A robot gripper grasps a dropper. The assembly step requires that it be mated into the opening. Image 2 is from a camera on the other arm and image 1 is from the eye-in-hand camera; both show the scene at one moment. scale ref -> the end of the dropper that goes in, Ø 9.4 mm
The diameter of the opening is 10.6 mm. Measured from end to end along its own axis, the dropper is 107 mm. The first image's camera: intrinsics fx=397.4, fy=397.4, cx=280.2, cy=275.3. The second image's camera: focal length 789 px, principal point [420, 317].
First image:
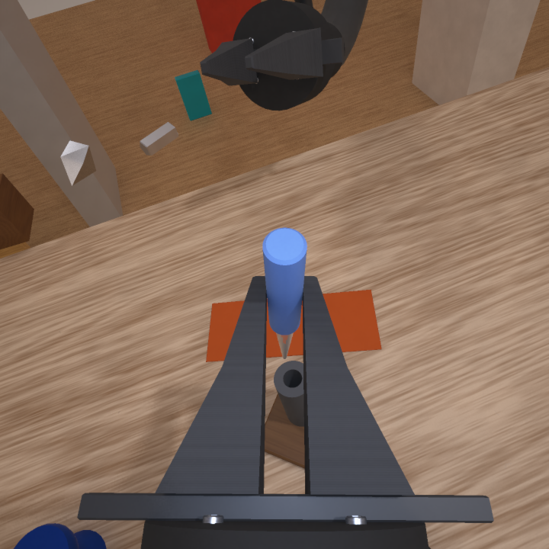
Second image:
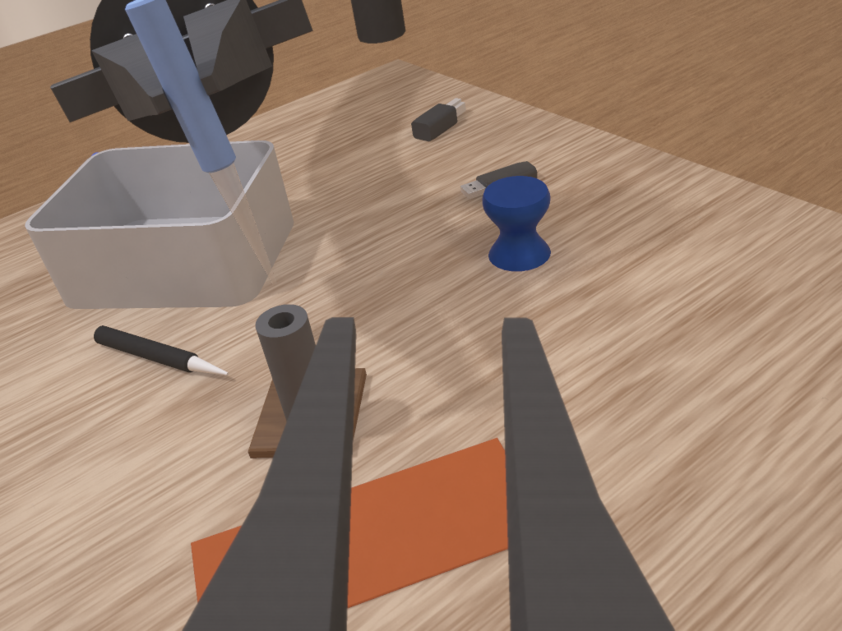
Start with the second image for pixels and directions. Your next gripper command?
Tilt the dropper's top 7° right and 8° to the near side, pivoting on its tip. Shift the dropper 1.7 mm left and 3.4 mm to the far side. Then slide it straight in.
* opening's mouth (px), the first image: [292, 378]
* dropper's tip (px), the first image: [284, 357]
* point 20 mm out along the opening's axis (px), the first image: [288, 363]
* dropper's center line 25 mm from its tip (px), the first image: [284, 341]
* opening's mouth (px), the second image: [281, 320]
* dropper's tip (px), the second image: [274, 283]
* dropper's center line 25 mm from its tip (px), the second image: [248, 226]
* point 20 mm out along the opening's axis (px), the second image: [268, 279]
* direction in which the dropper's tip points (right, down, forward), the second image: [0.29, 0.81, 0.52]
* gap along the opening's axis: 20.1 mm
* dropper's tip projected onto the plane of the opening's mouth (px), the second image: [286, 323]
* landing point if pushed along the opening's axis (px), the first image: [289, 372]
